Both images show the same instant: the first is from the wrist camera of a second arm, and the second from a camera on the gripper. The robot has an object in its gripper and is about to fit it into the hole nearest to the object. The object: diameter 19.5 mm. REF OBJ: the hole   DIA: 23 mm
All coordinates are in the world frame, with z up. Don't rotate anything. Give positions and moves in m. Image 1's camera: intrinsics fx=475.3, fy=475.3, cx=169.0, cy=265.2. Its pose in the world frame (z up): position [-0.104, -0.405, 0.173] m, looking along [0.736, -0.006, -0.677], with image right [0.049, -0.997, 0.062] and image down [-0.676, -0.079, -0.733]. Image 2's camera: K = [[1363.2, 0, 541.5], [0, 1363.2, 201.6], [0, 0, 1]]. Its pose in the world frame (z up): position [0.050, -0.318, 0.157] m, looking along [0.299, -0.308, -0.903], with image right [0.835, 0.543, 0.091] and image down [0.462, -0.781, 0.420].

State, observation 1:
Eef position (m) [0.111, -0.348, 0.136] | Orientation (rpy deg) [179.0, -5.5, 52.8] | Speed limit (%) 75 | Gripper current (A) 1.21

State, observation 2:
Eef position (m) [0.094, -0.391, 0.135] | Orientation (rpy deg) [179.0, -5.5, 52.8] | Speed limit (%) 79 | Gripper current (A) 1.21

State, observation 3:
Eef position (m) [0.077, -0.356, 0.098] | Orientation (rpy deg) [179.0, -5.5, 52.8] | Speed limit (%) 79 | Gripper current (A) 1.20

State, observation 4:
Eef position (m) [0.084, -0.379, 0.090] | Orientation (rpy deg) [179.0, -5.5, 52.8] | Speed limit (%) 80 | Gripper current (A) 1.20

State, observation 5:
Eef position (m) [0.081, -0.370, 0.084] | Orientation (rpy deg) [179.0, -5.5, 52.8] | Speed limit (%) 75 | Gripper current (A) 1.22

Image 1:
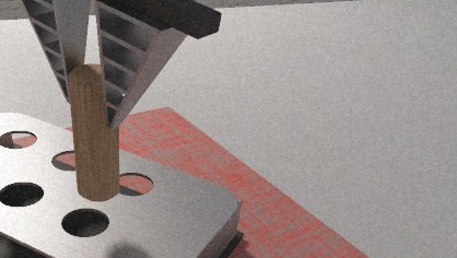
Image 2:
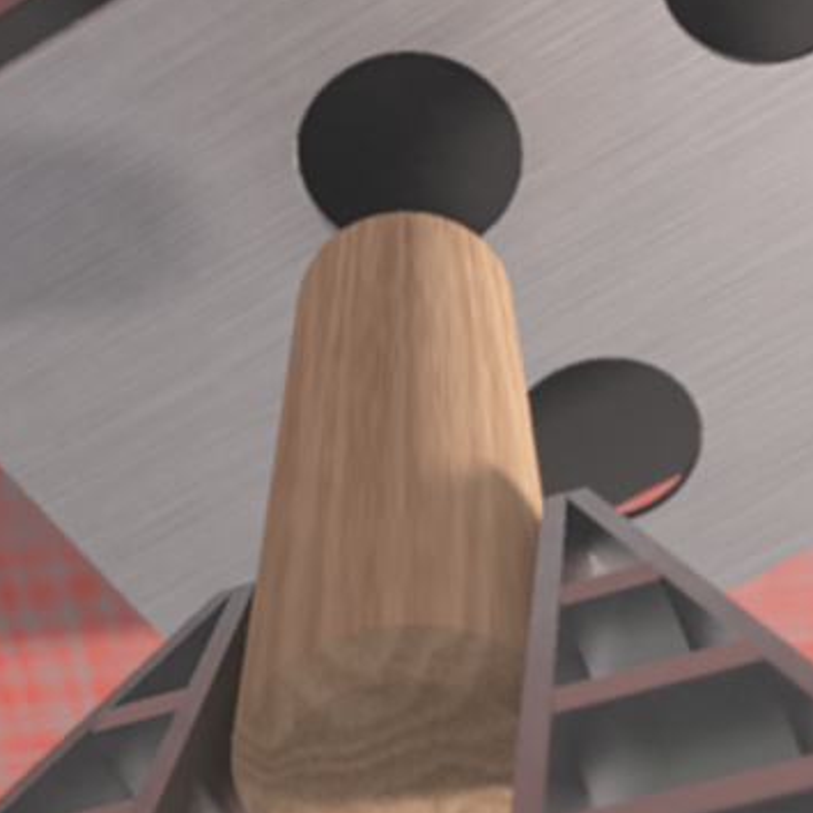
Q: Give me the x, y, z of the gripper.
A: [0.081, -0.370, 0.084]
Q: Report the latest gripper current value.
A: 1.22 A
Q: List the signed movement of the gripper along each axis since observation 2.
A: [-0.013, 0.021, -0.051]
